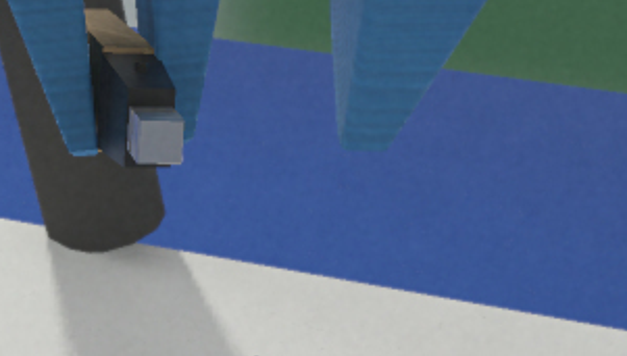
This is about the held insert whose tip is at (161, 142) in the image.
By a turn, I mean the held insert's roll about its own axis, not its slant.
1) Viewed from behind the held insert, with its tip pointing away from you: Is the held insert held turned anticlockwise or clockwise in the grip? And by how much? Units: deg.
8.3 degrees anticlockwise
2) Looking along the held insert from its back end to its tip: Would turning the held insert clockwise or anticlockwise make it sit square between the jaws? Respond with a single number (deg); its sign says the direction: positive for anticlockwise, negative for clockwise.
-8.3
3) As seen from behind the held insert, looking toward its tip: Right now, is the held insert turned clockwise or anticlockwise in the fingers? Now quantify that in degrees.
8.3 degrees anticlockwise
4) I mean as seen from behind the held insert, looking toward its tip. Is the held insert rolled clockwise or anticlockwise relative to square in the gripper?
anticlockwise
